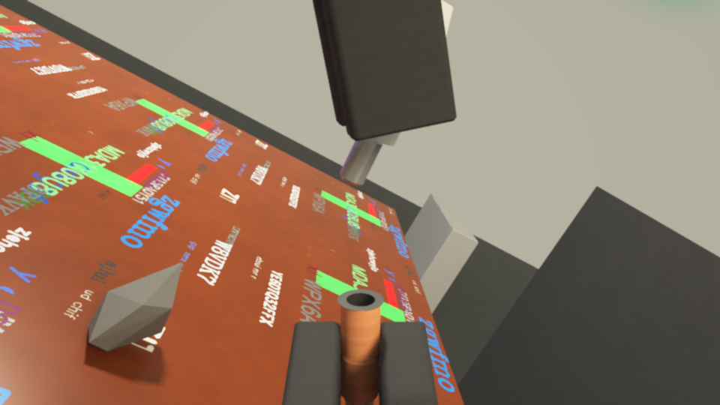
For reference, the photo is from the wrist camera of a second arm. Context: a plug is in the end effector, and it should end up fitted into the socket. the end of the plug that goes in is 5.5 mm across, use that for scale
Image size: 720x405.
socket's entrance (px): (360, 299)
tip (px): (349, 181)
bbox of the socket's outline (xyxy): [346, 293, 375, 306]
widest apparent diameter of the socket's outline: 29 px
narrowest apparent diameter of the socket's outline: 13 px
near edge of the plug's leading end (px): (349, 184)
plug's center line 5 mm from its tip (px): (360, 160)
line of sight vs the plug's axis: 75°
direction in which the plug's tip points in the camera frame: [-0.43, 0.86, 0.28]
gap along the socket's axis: 24.3 mm
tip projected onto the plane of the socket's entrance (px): (349, 286)
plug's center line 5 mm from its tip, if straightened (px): (350, 158)
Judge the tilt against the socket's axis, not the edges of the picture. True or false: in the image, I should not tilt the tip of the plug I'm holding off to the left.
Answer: True
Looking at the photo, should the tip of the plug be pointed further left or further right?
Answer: It should be pointed further right.
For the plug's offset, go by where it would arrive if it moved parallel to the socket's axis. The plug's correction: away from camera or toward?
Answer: Toward the camera.
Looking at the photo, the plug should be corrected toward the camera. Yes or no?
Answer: Yes
